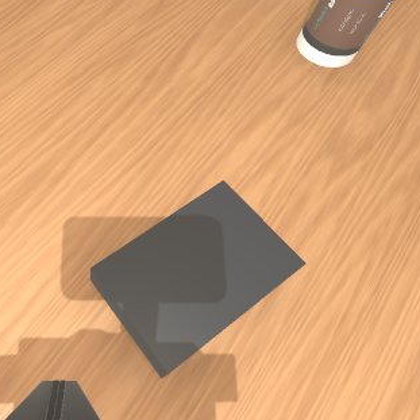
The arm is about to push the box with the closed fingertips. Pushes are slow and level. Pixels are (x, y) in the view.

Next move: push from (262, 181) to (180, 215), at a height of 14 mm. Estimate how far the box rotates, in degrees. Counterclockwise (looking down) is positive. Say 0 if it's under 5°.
26
